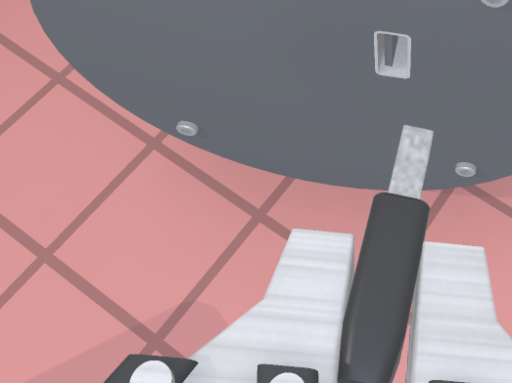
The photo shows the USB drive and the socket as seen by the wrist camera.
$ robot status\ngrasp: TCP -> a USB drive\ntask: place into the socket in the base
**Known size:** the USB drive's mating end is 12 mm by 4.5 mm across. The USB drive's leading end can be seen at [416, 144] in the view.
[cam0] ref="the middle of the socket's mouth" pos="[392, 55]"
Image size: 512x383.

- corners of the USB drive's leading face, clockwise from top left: [403, 123], [434, 129], [427, 164], [399, 158]
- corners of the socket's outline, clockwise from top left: [376, 32], [408, 36], [407, 77], [378, 72]
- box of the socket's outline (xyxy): [376, 32, 408, 77]
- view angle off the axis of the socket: 58 degrees
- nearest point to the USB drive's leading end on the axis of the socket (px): [372, 149]
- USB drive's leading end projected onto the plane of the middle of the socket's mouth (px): [433, 48]

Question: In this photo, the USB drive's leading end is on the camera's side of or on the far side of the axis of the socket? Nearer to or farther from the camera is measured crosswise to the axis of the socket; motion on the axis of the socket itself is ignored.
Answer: camera's side

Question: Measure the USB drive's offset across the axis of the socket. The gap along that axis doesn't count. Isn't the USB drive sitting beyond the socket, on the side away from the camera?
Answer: No

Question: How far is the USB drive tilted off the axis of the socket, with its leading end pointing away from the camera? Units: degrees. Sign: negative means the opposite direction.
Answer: 0

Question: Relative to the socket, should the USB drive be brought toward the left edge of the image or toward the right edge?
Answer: It should be brought toward the left edge.

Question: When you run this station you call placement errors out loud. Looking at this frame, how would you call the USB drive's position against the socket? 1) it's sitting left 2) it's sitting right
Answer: 2

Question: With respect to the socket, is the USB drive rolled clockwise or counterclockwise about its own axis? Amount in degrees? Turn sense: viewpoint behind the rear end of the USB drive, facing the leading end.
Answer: 3 degrees clockwise
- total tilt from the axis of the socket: 2 degrees
